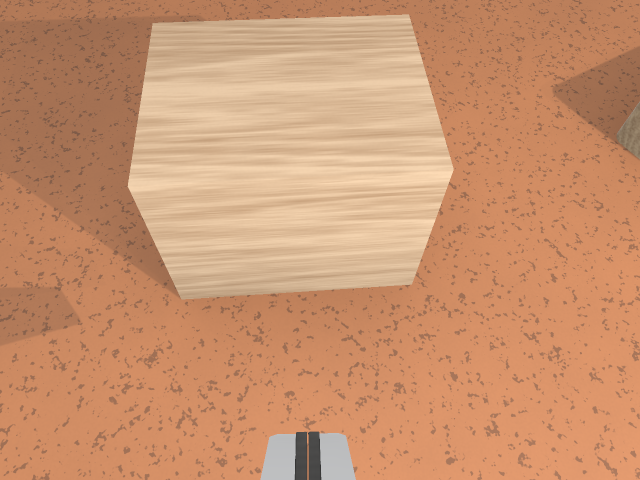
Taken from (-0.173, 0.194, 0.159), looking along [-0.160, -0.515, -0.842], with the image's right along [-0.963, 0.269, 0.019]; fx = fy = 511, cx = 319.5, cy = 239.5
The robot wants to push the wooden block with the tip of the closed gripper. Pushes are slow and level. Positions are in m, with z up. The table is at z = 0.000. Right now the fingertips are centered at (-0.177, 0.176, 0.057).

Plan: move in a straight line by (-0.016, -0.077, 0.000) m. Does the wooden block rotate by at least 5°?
No.
